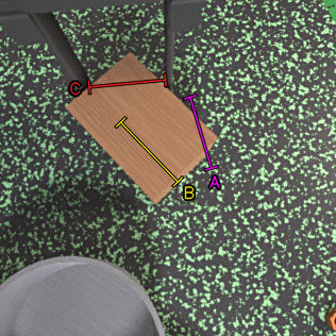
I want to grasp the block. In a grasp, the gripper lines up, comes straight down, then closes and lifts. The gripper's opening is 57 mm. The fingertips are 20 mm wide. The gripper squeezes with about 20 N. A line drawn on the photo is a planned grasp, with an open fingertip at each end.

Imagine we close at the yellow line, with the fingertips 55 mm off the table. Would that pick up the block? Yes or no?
No
